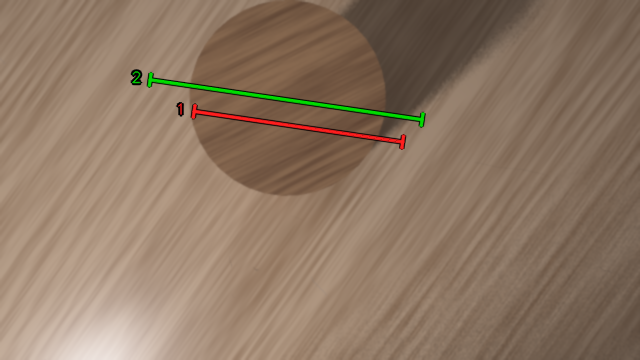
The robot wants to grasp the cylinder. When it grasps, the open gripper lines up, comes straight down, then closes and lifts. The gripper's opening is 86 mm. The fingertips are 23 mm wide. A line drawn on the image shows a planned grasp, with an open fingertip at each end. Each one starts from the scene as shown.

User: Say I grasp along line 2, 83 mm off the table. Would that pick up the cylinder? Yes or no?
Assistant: Yes

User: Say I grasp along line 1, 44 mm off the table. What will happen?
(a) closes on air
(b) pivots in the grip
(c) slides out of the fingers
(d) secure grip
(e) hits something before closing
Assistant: d
